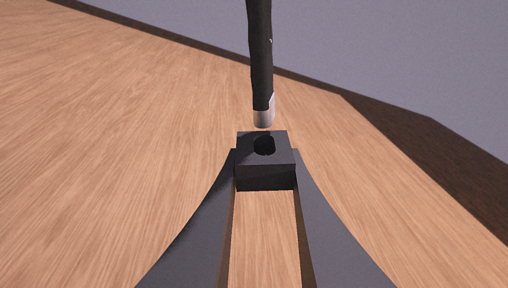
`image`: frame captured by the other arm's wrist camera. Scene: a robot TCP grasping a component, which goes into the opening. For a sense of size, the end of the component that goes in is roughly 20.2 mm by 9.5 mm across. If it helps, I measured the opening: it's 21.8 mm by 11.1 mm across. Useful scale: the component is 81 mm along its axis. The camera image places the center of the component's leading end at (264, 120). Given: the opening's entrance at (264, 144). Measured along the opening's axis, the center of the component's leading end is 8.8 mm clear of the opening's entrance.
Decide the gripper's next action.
Swing the component's back end 2° right, pivoting on its tip. Twist it 13° counterclockwise, as seen from its back end. Move the component 10.0 mm to the near side. Then slide it straight in.
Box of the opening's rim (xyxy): [253, 134, 275, 155]
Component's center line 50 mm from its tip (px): (260, 18)
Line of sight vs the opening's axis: 59°
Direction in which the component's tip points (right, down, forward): [0.06, 0.87, 0.48]
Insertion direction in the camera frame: [0.02, 0.86, 0.51]
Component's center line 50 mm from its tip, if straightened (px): (264, 18)
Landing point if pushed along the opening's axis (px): (264, 135)
